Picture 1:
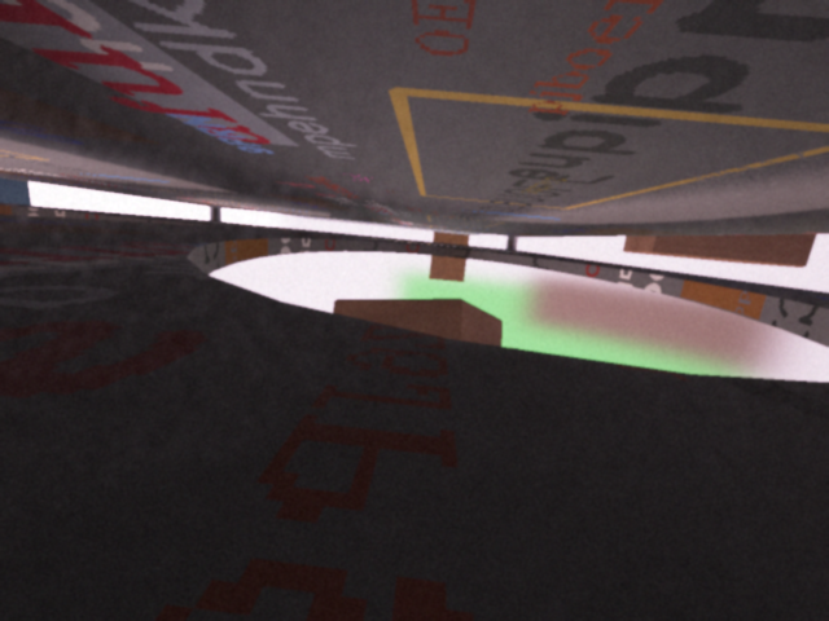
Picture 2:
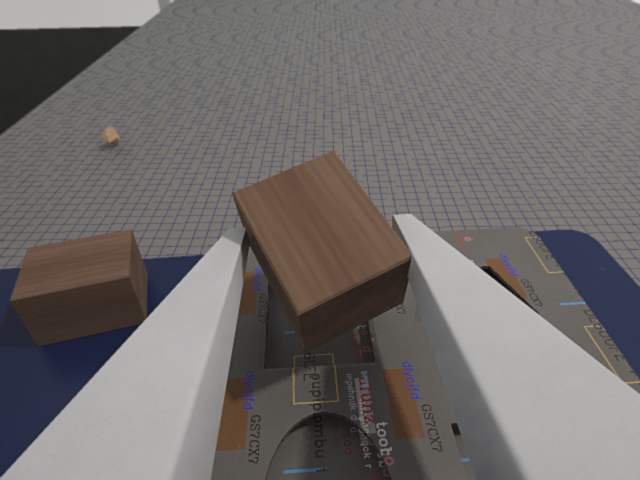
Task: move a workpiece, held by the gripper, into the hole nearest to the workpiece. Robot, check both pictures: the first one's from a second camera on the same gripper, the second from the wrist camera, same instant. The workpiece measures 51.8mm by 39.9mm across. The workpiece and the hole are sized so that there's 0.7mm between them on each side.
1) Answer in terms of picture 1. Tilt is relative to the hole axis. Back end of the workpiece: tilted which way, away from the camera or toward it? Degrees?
Toward the camera, 19°
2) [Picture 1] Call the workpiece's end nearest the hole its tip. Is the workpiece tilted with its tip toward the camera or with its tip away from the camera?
It's tilted 19° with its tip away from the camera.
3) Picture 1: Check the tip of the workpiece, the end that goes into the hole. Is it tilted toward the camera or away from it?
Away from it
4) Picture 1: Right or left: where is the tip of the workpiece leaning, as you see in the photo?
left
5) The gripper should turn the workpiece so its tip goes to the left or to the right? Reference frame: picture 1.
So the tip goes to the right.
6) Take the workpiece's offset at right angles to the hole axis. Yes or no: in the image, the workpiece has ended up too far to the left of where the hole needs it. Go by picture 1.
Yes
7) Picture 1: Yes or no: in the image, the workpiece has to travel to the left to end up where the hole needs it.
No
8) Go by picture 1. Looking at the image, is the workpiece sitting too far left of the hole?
Yes
